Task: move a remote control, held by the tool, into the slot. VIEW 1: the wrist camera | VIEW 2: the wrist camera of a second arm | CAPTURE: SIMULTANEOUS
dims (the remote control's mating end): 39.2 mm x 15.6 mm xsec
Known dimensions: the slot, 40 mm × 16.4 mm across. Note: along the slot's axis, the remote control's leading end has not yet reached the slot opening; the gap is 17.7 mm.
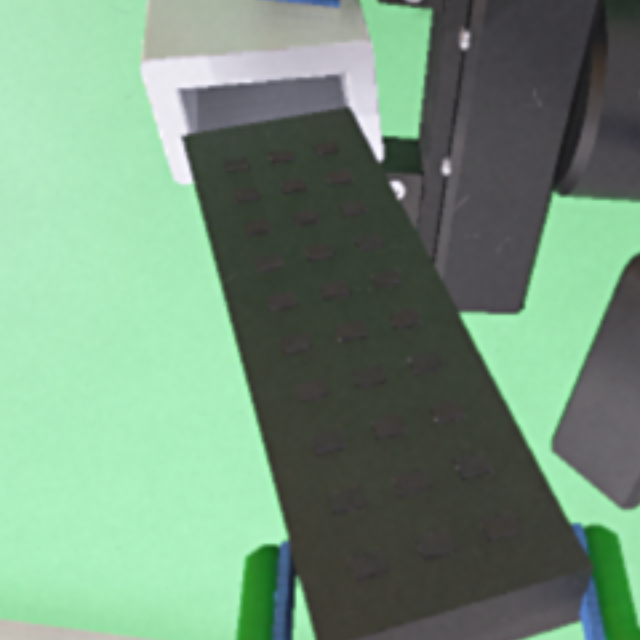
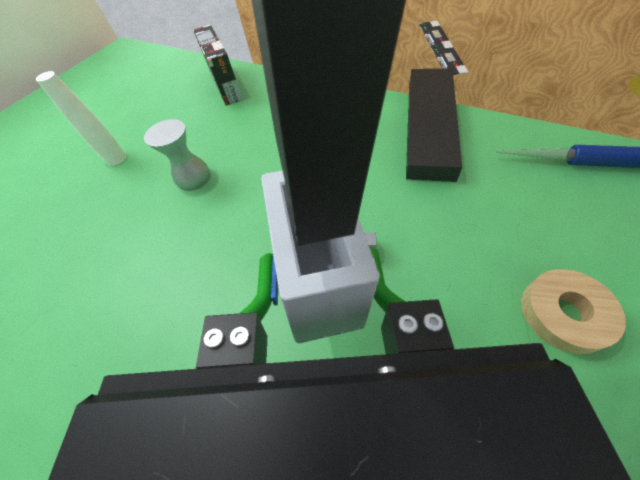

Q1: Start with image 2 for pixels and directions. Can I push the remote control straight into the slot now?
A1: No. Tilt the remote control's back end 8 degrees away from the viewer, pivoting on its leading end. Then push it straight in.

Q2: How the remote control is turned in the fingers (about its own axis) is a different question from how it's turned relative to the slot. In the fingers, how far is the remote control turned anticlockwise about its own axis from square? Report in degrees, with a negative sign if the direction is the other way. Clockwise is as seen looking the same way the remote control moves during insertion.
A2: 0

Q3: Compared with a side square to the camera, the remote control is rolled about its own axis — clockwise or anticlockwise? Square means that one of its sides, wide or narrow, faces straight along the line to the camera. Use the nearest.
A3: Anticlockwise
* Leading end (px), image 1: [273, 152]
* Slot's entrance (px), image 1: [270, 116]
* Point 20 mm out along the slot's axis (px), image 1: [274, 158]
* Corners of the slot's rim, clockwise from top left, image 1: [178, 90], [346, 75], [353, 140], [197, 156]
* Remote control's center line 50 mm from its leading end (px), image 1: [322, 277]
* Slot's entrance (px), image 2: [313, 219]
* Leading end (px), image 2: [311, 183]
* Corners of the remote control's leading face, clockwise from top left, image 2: [275, 138], [322, 131], [354, 235], [298, 246]
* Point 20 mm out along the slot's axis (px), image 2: [310, 177]
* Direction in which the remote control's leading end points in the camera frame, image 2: [-0.02, 0.44, 0.90]
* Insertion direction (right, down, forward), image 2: [0.01, 0.56, 0.83]
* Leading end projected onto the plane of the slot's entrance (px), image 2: [314, 219]
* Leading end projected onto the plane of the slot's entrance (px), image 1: [269, 115]
